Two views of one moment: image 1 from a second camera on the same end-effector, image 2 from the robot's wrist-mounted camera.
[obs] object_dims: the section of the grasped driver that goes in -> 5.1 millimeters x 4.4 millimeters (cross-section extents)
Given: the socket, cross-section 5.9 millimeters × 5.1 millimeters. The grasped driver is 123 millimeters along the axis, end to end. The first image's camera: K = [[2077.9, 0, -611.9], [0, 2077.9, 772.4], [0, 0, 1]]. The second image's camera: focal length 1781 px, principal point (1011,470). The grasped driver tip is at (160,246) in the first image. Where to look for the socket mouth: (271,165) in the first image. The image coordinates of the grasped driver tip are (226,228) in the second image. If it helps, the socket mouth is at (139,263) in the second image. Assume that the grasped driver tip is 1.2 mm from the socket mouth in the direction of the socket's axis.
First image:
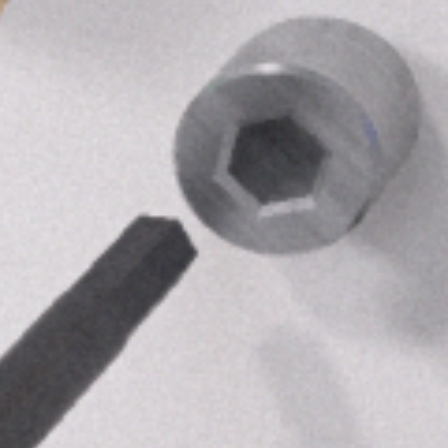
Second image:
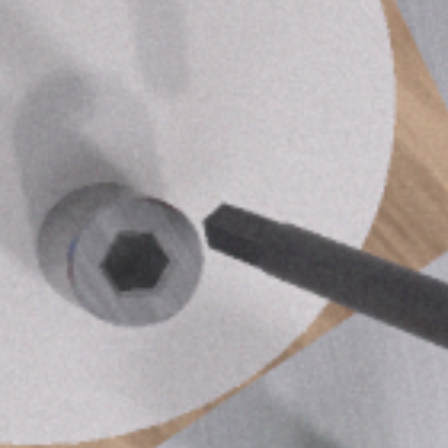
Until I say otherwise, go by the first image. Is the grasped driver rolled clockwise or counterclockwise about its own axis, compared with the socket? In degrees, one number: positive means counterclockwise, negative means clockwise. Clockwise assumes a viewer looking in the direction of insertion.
-18
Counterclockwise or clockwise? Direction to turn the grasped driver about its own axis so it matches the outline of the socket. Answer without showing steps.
counterclockwise
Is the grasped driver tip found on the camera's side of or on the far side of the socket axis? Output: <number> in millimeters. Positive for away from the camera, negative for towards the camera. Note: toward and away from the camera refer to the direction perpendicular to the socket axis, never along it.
7.9
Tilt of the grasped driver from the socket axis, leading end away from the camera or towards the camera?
towards
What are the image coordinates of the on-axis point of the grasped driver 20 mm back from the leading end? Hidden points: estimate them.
(10,411)
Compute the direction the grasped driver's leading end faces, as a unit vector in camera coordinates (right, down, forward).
[0.62, -0.60, 0.50]
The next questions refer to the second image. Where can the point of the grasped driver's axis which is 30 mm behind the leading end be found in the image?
(406,299)
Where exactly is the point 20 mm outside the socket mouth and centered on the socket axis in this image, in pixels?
(242,314)
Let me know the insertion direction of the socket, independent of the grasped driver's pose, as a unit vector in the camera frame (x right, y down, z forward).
[-0.73, -0.28, 0.62]
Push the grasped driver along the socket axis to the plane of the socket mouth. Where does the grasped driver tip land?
(220,225)
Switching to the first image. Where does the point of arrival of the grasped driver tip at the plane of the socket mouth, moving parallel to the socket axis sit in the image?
(168,237)
